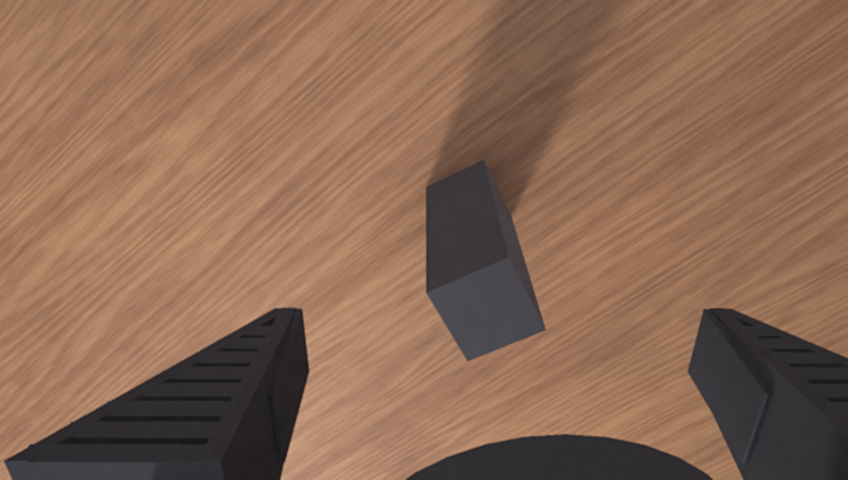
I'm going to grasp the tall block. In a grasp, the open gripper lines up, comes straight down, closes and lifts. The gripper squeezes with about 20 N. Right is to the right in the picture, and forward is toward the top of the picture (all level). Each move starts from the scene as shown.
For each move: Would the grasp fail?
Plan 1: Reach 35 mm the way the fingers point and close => No.
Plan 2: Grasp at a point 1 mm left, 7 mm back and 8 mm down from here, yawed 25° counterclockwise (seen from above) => Yes.
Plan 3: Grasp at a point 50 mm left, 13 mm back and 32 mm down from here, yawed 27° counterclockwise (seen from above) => Yes.
